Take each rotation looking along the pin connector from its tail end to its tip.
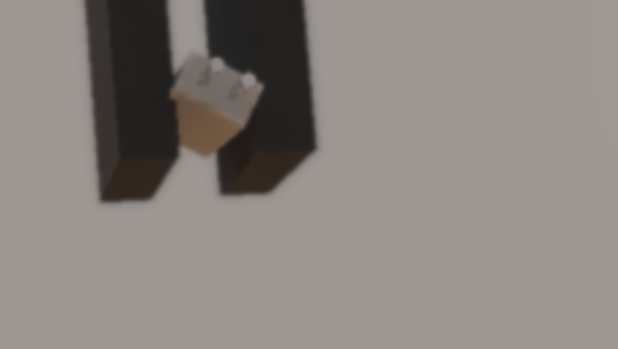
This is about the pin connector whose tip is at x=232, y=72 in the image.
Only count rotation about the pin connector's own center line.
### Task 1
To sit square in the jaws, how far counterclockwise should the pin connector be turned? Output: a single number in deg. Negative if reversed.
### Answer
-29
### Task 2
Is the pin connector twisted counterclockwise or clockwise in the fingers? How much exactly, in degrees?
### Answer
counterclockwise, 29 degrees
